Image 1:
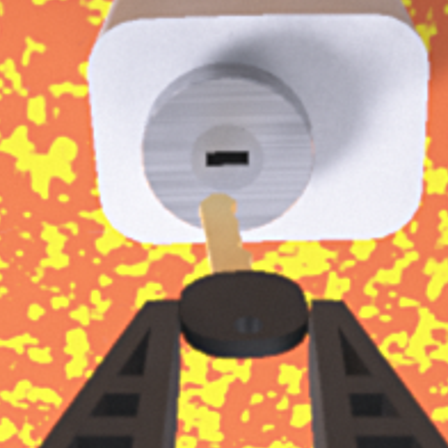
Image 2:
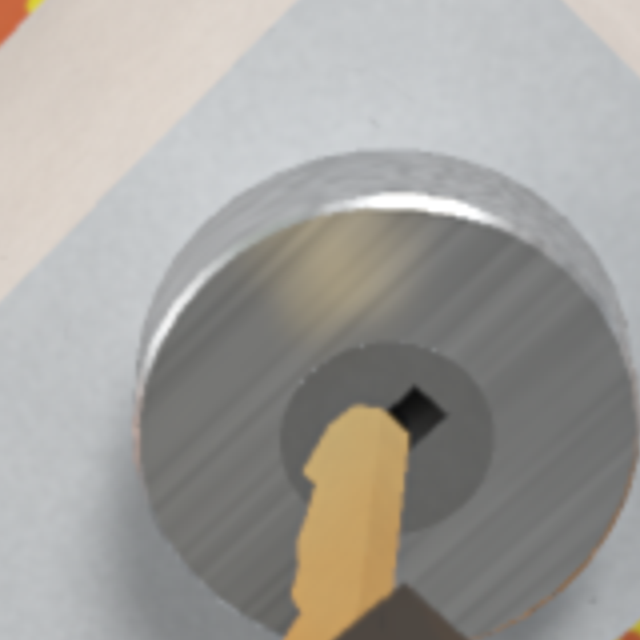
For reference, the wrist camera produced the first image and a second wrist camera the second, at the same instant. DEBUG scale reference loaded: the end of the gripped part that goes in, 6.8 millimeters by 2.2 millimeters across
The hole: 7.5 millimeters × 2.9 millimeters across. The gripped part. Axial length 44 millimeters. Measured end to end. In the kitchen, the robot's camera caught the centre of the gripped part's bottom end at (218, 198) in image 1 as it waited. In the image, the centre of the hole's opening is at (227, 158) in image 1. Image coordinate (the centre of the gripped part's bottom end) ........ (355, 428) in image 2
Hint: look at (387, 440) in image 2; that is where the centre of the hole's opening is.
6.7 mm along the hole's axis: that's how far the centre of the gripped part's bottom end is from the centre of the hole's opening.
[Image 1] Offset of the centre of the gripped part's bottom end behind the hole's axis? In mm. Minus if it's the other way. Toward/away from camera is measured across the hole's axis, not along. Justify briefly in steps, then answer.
Image 1: tip at (218, 198), hole at (227, 158)
Image 2: tip at (355, 428), hole at (387, 440)
Let g be the gap along the axis, d the offset away from image 1's camera, and s the offset to the right in image 1
s ≈ -1.2 mm
In image 1 it looks 6.9 mm out along the axis: 0.42 g + 0.91 d + 0.01 s = 6.9
In image 2 it looks -0.8 mm out along the axis: 0.46 g - 0.71 d + 0.54 s = -0.8
Solving: g = 6.7 mm, d = 4.5 mm
Answer: 4.5

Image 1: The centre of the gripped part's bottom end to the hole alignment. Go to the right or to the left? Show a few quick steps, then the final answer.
Tip at (218, 198), hole at (227, 158)
Gap along the axis ≈ 6.7 mm
Pushed straight in, it lands at (219, 181)
Its miss has a component of 7.1 px to the left
Scale that way ≈ 5.74 px/mm
Offset = 7.1 / 5.74 = 1.2 mm
Answer: Right
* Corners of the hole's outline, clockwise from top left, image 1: (205, 151), (248, 150), (249, 165), (205, 166)
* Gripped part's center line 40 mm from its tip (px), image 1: (247, 330)
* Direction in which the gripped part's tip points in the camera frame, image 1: [-0.12, -0.59, 0.80]
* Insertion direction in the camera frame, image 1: [0.00, -0.60, 0.80]
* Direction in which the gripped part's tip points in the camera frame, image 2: [0.09, -0.66, 0.75]
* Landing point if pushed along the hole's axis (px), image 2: (352, 375)

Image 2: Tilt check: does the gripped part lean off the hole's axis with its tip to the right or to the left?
Right

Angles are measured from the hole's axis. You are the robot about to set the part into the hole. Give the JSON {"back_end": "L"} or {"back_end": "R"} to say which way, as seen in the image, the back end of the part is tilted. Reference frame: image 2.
{"back_end": "L"}
